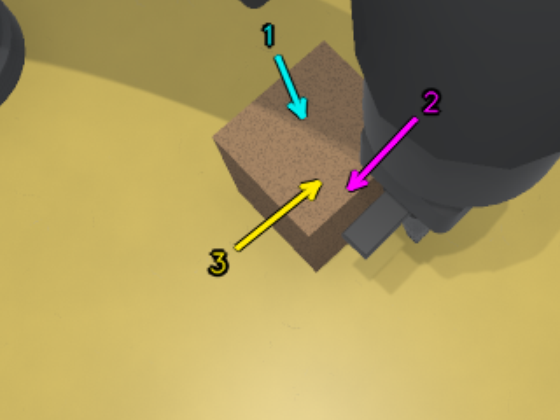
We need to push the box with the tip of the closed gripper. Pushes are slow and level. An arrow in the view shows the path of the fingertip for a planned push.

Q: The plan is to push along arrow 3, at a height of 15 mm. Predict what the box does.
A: It slides along with almost no turn.
